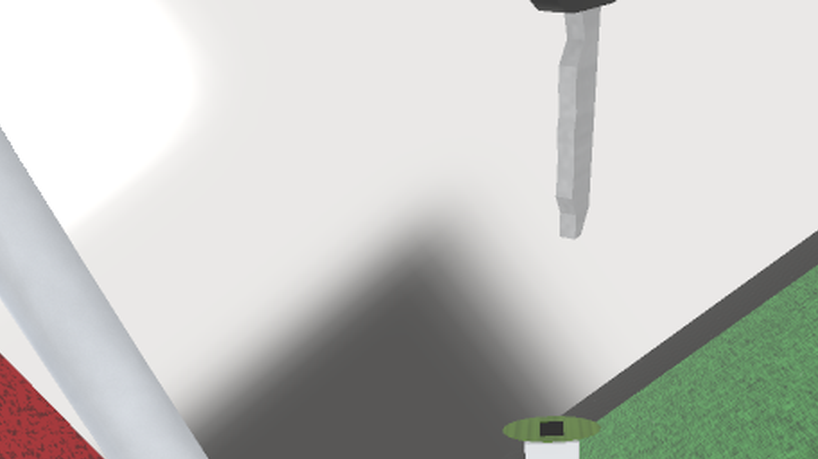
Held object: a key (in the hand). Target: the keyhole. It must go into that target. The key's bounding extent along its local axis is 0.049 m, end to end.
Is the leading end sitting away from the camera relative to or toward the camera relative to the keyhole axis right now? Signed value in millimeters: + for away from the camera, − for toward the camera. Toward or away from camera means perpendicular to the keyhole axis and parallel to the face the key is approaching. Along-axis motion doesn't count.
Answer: +11.4

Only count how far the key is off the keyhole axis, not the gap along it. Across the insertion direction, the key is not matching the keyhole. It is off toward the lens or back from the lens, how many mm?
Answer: Back from the lens, 11.4 mm.

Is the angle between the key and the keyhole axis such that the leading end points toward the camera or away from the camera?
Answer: Away

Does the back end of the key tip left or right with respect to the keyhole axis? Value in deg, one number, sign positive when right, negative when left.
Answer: +3

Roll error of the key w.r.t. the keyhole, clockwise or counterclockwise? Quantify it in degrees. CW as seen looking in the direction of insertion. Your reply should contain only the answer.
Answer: Clockwise, 25°

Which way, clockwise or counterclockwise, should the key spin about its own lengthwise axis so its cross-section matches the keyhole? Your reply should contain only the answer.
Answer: Counterclockwise

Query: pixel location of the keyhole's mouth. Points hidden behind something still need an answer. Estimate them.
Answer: [551, 428]

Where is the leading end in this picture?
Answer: [570, 235]

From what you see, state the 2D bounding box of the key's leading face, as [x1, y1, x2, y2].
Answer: [559, 232, 580, 239]

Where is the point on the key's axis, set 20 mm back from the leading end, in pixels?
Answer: [578, 59]

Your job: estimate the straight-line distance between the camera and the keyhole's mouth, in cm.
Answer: 10.7 cm

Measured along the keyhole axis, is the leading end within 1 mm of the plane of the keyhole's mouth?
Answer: No

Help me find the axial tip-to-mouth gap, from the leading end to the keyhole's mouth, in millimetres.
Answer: 22.1 mm

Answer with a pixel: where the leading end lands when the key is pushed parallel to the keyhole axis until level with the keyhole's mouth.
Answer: [571, 406]
